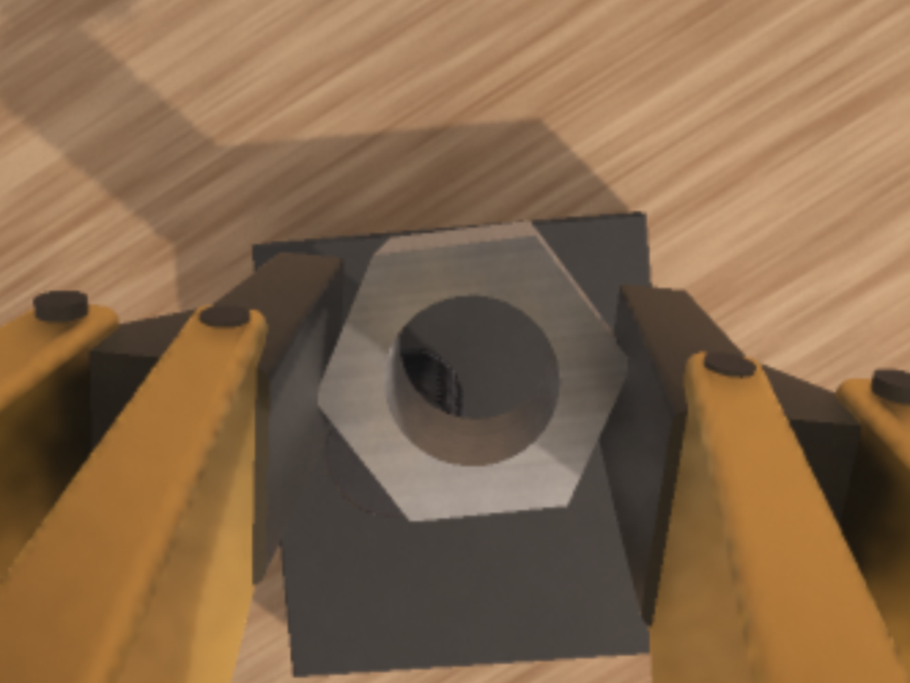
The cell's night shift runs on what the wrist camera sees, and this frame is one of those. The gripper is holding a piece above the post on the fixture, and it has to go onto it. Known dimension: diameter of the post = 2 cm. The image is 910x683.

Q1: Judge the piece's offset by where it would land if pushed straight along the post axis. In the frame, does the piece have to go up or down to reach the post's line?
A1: It has to go down in the frame.
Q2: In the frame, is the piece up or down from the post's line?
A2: It's up from the line in the frame.
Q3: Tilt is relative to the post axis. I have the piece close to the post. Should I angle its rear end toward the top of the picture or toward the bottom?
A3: Top
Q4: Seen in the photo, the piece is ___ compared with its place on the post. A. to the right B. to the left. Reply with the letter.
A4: A
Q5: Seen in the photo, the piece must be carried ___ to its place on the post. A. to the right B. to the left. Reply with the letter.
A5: B
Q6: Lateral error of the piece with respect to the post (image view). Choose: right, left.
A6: Right
